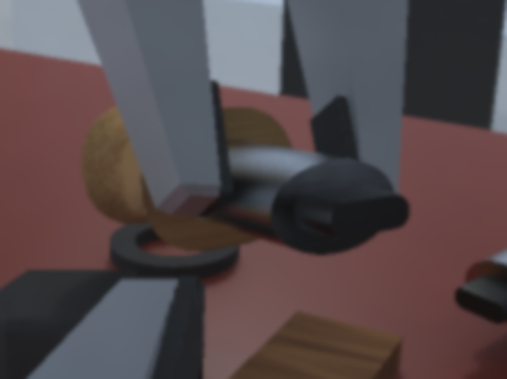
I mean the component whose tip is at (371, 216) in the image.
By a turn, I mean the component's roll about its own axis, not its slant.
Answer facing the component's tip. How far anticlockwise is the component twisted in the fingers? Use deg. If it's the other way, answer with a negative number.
10
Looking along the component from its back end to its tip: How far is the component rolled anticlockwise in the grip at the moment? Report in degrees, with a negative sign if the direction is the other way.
-10
